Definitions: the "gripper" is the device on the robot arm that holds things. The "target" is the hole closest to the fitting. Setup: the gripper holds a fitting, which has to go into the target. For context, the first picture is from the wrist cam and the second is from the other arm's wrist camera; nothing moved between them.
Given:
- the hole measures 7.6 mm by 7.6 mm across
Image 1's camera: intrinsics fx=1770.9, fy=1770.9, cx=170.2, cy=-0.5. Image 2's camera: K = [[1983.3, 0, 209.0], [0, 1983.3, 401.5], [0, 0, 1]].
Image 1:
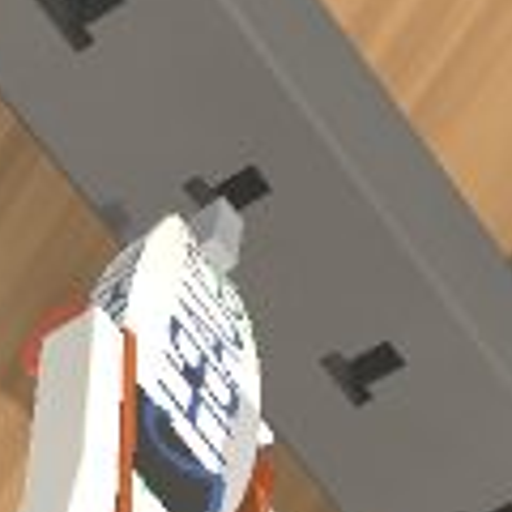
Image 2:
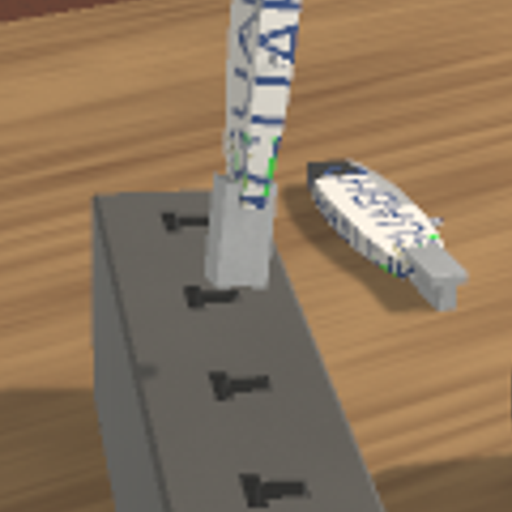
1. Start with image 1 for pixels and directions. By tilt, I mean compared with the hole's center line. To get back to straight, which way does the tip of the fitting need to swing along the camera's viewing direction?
Toward the camera
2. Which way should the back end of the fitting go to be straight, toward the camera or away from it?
Away from the camera, by 15°.
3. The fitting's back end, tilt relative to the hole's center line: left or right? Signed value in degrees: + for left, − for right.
3
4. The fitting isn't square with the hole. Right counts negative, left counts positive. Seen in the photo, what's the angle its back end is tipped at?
3°
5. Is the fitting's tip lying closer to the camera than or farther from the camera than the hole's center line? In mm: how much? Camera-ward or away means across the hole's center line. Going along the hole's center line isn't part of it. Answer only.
Closer, 3.6 mm
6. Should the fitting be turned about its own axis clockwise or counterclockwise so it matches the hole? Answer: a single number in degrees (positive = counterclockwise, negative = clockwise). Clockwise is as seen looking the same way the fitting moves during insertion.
-4
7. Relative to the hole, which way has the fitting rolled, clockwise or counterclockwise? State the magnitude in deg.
Counterclockwise, 4°
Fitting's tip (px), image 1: (203, 228)
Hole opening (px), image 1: (232, 195)
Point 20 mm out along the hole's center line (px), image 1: (230, 302)
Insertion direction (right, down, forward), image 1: [0.04, -0.41, 0.91]
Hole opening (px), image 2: (241, 384)
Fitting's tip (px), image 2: (236, 283)
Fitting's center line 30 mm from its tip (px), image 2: (260, 53)
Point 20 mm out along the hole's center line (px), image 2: (245, 246)
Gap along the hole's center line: 12.6 mm
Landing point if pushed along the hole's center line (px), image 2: (234, 368)
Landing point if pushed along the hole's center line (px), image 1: (206, 165)
